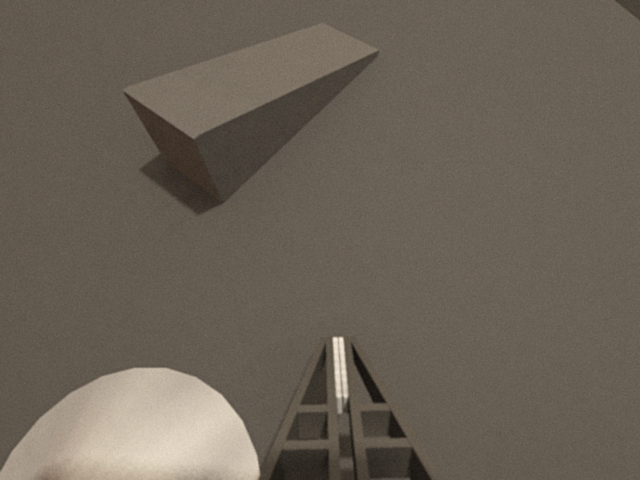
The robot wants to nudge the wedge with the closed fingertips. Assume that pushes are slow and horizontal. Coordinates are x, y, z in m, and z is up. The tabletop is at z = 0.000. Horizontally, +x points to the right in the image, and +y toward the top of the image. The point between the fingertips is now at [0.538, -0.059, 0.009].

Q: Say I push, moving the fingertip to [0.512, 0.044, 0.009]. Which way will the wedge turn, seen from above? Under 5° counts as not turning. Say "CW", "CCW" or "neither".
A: CCW

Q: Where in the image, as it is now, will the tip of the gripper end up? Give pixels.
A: [267, 79]

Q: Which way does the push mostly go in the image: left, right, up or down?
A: up

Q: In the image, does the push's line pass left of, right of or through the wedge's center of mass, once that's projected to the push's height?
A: Right of it
